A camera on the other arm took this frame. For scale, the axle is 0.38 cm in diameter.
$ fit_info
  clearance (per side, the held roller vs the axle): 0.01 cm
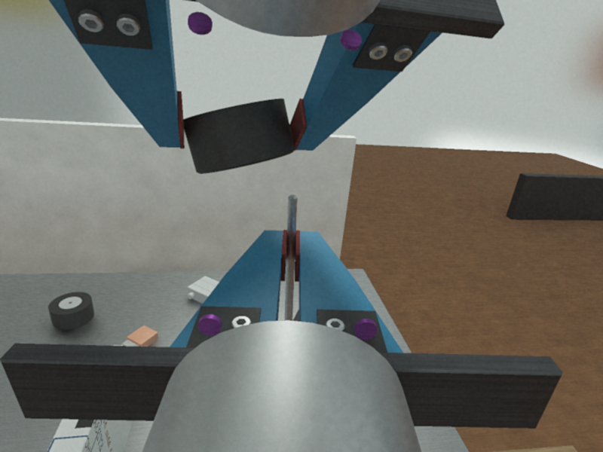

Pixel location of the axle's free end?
[292, 195]
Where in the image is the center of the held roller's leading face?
[246, 162]
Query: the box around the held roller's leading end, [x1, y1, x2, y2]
[197, 150, 294, 174]
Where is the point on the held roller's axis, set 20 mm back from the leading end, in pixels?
[234, 114]
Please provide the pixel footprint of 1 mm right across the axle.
2.5
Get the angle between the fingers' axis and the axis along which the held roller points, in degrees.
60°
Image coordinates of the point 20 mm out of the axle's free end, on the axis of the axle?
[294, 145]
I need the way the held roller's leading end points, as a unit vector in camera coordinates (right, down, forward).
[0.21, 0.94, 0.26]
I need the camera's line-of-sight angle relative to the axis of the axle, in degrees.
70°
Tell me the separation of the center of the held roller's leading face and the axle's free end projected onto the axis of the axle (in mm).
7.9 mm
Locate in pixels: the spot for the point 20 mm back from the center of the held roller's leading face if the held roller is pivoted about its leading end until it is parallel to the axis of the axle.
[245, 114]
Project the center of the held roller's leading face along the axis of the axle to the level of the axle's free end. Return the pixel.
[246, 179]
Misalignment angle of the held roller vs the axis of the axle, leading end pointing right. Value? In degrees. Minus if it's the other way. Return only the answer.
+14
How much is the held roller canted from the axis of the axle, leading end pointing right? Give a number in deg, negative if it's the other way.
+14
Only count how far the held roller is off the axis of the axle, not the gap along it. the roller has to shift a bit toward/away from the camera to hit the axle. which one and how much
toward, 19.7 mm
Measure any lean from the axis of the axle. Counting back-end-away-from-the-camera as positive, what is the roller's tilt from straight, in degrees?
10 degrees
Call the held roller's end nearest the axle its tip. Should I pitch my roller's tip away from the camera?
Yes.
